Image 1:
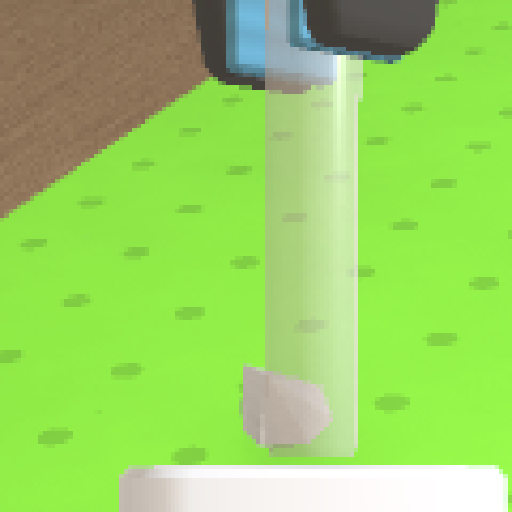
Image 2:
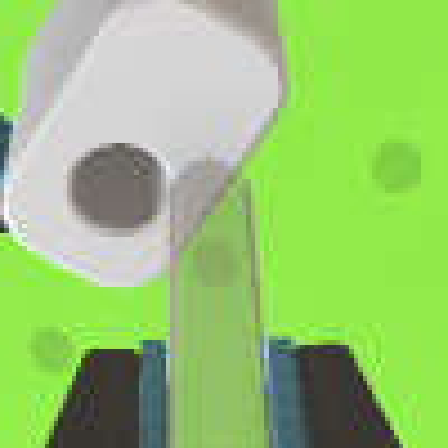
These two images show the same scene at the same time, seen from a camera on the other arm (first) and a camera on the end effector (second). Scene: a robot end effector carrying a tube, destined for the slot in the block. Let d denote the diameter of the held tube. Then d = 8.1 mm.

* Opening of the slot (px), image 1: [367, 466]
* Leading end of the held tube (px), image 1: [311, 456]
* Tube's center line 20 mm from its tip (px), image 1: [312, 226]
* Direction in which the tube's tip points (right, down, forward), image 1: [0.00, 0.99, 0.13]
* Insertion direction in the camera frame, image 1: [0.00, 0.99, 0.13]
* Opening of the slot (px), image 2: [121, 190]
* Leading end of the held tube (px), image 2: [209, 193]
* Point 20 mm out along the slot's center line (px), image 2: [115, 298]
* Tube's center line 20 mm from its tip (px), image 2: [214, 302]
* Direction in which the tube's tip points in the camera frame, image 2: [-0.05, -0.57, 0.82]
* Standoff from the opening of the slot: 0.8 mm
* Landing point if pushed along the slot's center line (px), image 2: [209, 189]
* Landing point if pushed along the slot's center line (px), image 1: [311, 465]

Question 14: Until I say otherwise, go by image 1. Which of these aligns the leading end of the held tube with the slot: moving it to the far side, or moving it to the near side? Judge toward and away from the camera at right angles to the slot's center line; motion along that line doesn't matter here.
Near side

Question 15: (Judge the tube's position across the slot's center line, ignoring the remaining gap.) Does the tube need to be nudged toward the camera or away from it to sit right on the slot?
Toward it

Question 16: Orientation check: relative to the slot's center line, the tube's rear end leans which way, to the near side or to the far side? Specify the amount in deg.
0.1 degrees to the near side

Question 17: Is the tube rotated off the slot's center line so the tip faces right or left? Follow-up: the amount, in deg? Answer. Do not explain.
0.0 degrees
